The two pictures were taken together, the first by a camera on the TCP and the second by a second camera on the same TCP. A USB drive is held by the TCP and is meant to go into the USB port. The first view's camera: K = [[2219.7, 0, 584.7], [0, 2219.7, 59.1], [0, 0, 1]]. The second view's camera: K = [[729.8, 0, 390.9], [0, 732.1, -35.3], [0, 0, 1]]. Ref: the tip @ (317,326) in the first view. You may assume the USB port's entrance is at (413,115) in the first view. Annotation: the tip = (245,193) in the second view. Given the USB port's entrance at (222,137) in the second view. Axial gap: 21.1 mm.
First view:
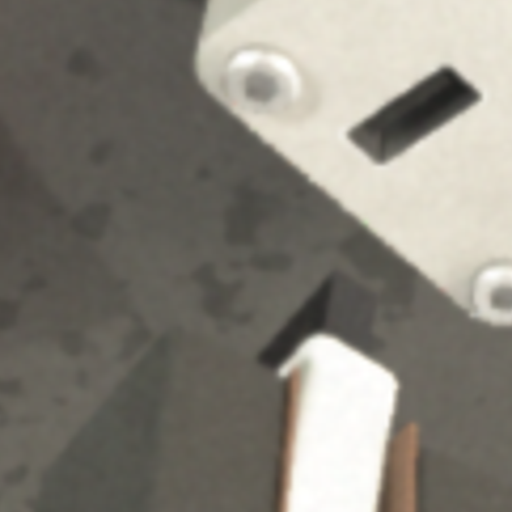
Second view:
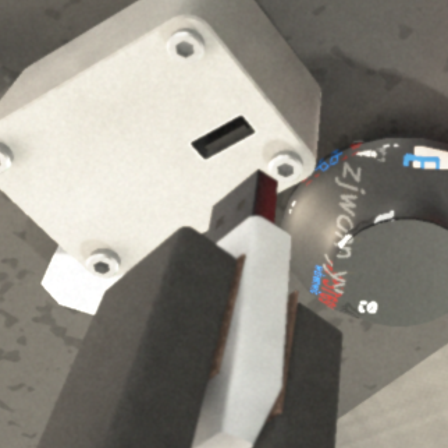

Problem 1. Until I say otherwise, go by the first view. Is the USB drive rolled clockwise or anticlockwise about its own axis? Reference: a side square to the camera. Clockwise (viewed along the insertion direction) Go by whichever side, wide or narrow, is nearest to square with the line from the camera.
clockwise
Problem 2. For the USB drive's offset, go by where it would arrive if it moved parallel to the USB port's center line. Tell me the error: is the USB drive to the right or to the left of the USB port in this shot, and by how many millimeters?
To the left, 6.1 millimeters
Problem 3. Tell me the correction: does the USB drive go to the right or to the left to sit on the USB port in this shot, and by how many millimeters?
To the right, 6.1 millimeters
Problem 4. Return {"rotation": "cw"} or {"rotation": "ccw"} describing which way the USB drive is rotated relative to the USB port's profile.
{"rotation": "ccw"}
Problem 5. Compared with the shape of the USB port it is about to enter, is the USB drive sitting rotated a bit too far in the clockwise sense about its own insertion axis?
No
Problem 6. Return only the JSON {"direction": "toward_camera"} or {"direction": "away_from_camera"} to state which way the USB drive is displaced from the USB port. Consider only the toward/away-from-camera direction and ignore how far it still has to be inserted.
{"direction": "away_from_camera"}
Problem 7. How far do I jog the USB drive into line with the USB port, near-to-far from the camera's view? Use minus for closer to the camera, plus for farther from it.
-6.1 mm
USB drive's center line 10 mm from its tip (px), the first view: (299,405)
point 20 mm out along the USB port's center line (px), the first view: (399,270)
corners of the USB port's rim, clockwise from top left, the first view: (341,134), (447,61), (486,97), (380,167)
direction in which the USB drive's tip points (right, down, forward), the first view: [0.03, -0.52, 0.86]
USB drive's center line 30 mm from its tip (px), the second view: (220,366)
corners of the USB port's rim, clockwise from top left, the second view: (189,142), (241,113), (257,132), (204,160)
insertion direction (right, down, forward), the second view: [-0.04, -0.40, 0.92]
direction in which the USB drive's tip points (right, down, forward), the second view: [-0.07, -0.49, 0.87]
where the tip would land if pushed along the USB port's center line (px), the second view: (260,119)
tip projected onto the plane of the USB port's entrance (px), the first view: (338,161)
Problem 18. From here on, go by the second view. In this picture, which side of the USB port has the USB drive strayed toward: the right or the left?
It has strayed toward the right.
